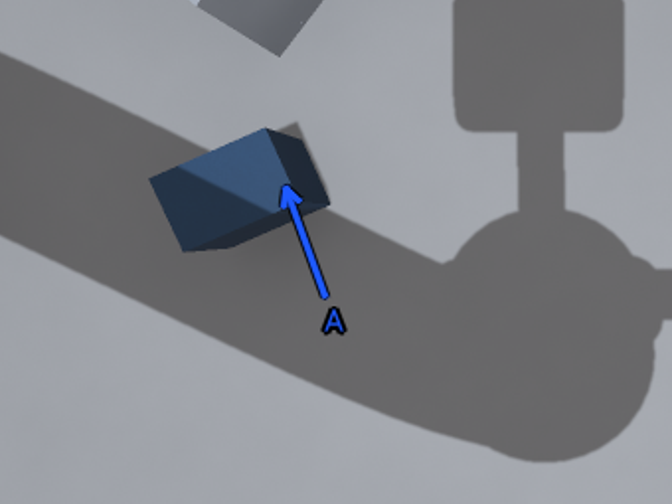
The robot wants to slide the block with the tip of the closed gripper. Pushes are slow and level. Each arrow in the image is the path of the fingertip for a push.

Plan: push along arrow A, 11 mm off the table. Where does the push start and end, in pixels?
From (324, 296) to (285, 188)

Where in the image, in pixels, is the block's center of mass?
(246, 192)

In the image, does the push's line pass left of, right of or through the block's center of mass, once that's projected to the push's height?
Right of it

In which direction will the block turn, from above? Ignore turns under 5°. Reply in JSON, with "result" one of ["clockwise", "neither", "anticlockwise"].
{"result": "anticlockwise"}
